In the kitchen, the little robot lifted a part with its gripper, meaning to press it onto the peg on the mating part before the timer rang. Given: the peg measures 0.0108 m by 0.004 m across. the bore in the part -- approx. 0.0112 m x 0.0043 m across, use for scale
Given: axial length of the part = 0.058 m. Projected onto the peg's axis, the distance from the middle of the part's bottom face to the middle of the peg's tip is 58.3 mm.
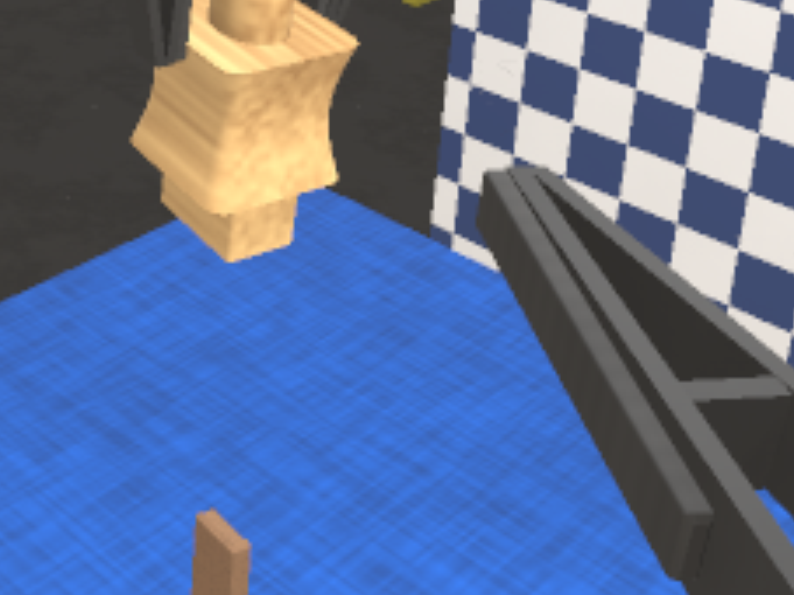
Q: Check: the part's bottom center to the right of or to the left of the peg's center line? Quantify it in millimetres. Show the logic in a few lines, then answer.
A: Bottom at (224,222), peg at (223,526)
Gap along the axis ≈ 58.3 mm
Pushed straight on, it lands at (207,511)
Its miss has a component of 16.5 px to the left
Scale that way ≈ 5.69 px/mm
Offset = 16.5 / 5.69 = 2.9 mm
Answer: 2.9 mm left
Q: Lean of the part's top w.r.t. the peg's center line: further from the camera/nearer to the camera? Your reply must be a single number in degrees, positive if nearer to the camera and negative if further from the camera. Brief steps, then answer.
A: Bottom at (224,222)
30 mm back along its center line: (244,62)
If it were straight, that would be at (234,56)
The difference has a component of 4.2 px nearer to the camera
At about 2.56 px/mm, that's 4.2 / 2.56 = 1.6 mm
Its top leans asin(1.6 / 30) = 3° that way, so its bottom points further from the camera
Answer: 3
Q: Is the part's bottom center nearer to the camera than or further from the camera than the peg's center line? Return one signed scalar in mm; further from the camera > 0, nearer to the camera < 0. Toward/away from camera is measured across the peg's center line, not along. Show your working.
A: Bottom at (224,222), peg at (223,526)
Gap along the axis ≈ 58.3 mm
Pushed straight on, it lands at (207,511)
Its miss has a component of 13.5 px further from the camera
Scale that way ≈ 3.94 px/mm
Offset = 13.5 / 3.94 = 3.4 mm
Answer: 3.4
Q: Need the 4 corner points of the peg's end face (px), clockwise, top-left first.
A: (196,512), (213,504), (250,541), (233,549)
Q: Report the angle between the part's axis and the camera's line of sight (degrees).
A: 57
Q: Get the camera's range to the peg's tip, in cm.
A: 28.7 cm
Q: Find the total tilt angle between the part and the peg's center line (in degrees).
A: 4
